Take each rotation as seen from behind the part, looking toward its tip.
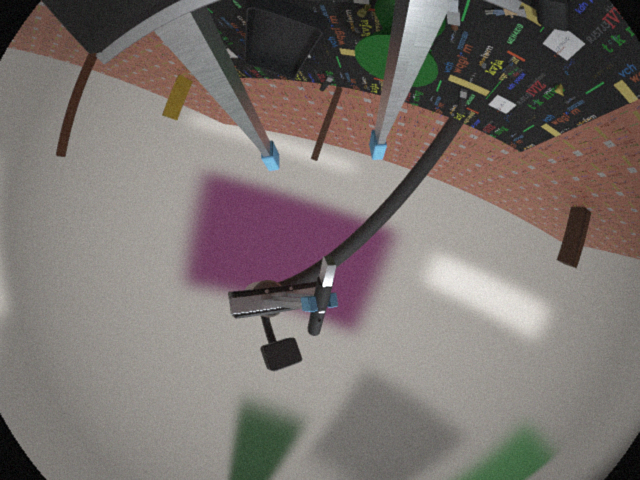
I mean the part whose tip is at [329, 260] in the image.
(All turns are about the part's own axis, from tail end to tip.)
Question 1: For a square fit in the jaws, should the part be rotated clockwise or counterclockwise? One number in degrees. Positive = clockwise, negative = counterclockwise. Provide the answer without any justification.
+13
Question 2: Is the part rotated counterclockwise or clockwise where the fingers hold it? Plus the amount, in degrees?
13° counterclockwise
